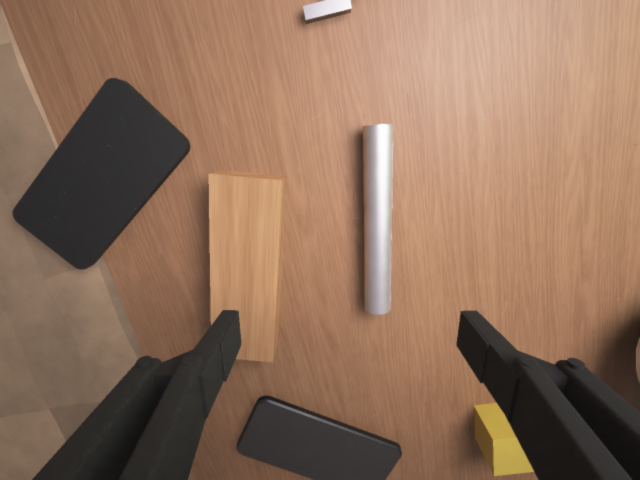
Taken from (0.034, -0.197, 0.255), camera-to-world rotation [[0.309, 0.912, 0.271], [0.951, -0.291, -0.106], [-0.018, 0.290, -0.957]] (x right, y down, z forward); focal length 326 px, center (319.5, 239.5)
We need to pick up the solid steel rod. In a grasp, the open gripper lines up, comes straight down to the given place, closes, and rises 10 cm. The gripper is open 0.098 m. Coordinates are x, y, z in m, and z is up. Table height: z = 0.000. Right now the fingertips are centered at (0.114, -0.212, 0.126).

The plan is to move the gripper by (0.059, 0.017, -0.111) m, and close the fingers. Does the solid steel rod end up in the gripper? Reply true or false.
false

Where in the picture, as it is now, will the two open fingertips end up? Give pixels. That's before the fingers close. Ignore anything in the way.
(320, 308) and (440, 308)

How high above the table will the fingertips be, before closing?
0.015 m

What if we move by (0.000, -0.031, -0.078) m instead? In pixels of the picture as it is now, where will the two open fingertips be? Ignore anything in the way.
(227, 278) and (369, 278)

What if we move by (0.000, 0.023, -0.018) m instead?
(292, 295) and (490, 296)

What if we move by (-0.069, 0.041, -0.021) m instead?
(279, 148) and (502, 146)

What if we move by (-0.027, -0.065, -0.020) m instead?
(113, 295) and (305, 296)

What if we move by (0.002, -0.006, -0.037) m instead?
(247, 297) and (421, 297)

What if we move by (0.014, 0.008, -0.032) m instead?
(276, 313) and (454, 313)

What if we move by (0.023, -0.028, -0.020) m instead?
(218, 356) and (400, 357)

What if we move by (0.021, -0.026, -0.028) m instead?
(224, 343) and (399, 343)
